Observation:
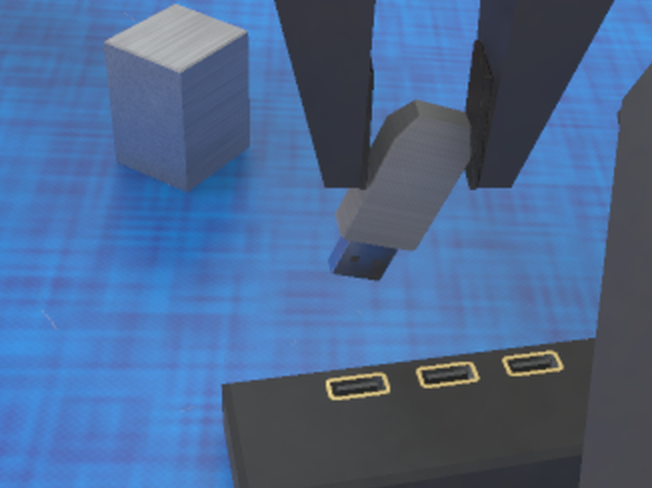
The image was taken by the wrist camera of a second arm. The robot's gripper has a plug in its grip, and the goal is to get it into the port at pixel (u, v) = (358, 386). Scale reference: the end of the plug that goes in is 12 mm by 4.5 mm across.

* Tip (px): [353, 271]
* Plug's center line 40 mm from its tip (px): [430, 136]
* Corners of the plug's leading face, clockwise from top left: [327, 260], [375, 267], [379, 282], [330, 274]
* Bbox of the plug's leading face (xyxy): [327, 260, 379, 282]
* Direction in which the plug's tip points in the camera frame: [-0.47, 0.68, 0.57]
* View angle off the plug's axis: 52°
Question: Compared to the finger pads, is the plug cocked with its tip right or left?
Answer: Left
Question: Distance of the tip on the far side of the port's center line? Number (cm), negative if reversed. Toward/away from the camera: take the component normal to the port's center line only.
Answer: 0.80
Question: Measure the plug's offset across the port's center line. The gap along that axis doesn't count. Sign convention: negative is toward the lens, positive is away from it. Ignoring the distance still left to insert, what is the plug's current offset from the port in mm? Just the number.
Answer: 8.0
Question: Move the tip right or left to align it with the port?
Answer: Right
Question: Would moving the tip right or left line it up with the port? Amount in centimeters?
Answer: Right, 0.27 cm
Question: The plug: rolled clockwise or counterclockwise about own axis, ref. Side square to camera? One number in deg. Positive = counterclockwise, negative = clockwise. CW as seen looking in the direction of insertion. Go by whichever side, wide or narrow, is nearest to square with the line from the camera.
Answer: 31
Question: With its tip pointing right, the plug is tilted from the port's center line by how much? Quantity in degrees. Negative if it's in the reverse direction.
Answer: -20
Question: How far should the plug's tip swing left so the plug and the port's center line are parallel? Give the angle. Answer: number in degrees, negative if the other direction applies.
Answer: -20
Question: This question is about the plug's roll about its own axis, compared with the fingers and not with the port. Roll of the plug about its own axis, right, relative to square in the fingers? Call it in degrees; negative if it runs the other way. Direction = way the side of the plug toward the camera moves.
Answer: 8
